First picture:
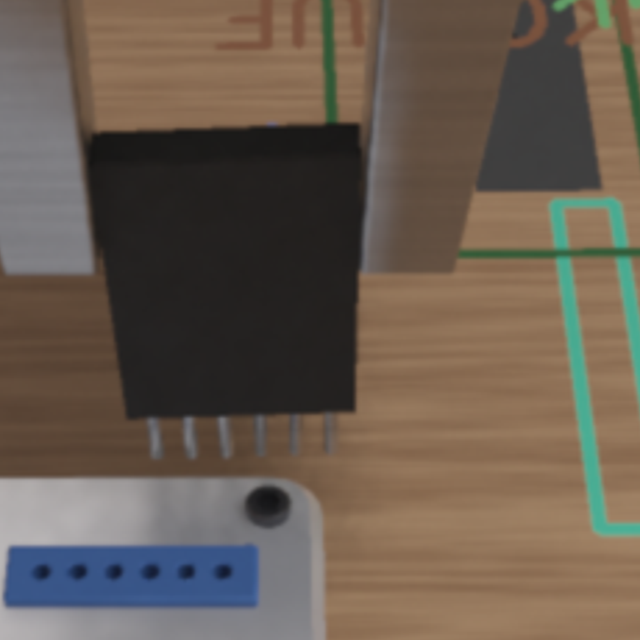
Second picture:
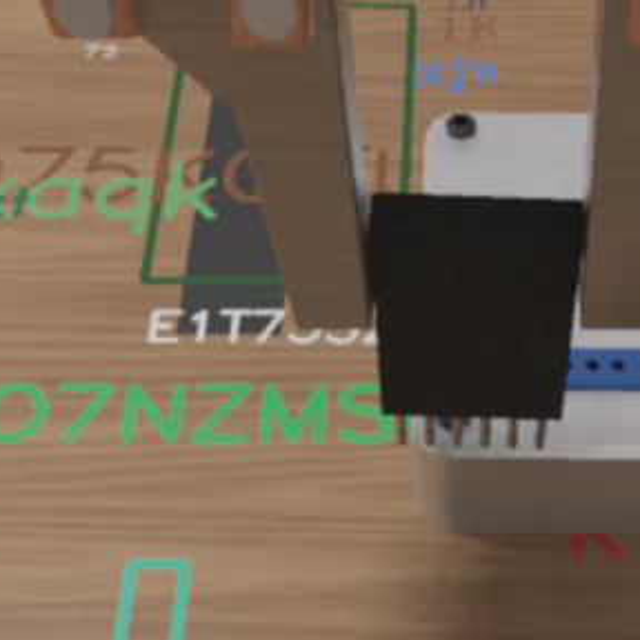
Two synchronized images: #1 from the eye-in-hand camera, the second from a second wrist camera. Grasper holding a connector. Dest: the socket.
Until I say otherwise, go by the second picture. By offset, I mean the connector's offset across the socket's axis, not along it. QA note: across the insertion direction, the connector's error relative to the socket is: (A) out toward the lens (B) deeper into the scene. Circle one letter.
A
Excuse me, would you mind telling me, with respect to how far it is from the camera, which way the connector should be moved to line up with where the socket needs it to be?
Farther from the camera
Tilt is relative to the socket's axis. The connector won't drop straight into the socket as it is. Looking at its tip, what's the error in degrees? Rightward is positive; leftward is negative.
-2°
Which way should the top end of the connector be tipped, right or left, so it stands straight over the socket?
It should be tipped left.
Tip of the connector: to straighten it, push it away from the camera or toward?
Toward
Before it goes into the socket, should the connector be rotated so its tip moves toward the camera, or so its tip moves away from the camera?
It should be rotated so its tip moves toward the camera.
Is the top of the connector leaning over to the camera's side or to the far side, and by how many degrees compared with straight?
To the camera's side, 2 degrees.
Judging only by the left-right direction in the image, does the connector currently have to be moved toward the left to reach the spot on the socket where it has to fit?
No
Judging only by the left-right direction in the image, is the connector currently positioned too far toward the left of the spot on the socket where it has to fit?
Yes
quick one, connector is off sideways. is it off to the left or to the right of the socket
to the left
